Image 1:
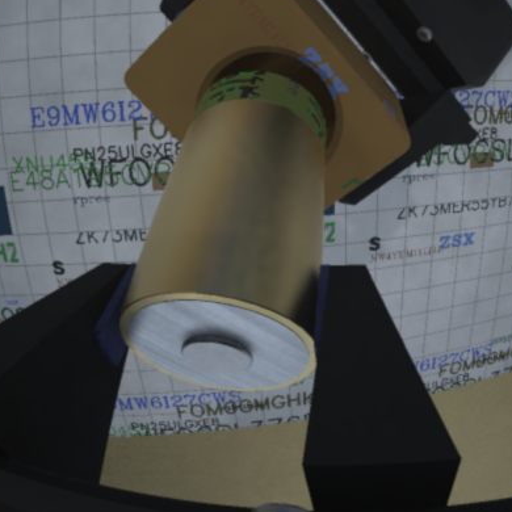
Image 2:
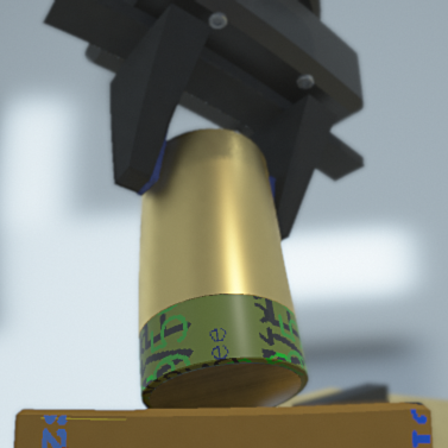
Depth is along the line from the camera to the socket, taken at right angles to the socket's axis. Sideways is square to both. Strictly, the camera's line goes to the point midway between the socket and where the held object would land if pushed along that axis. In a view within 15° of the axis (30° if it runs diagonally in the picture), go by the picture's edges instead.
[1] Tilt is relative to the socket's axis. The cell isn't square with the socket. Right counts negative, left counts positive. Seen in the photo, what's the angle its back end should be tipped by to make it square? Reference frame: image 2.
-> -8°

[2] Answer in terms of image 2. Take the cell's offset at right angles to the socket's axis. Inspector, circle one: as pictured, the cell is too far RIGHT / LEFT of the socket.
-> Right

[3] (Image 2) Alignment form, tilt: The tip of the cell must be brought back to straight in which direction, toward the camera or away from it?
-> The tip must be brought back 11° away from the camera.

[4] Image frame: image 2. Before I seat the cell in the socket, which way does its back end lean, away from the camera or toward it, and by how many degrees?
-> Away from the camera, by 11 degrees.

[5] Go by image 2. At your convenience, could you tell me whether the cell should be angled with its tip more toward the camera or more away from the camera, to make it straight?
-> Away
